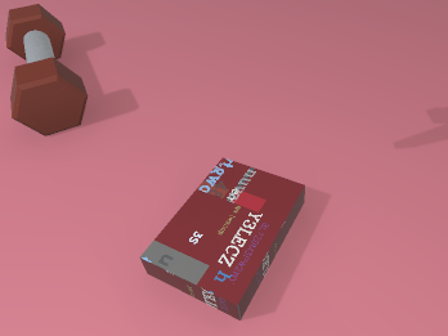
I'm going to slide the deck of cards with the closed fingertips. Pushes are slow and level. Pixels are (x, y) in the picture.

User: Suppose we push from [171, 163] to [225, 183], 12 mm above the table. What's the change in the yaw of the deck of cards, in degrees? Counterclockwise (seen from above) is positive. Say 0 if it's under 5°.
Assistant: -14
